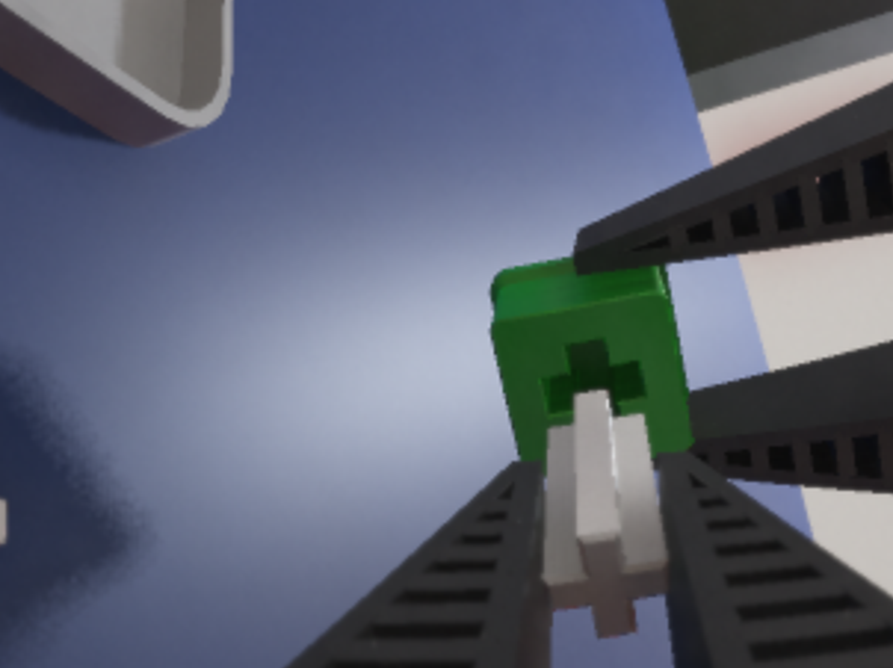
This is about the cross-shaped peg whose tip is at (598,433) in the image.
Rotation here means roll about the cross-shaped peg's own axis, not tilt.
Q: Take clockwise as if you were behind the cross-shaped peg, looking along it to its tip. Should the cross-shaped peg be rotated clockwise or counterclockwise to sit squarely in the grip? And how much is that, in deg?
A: 6 deg clockwise

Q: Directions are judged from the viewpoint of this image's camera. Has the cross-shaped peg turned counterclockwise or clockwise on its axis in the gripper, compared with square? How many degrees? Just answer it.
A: 6 deg counterclockwise
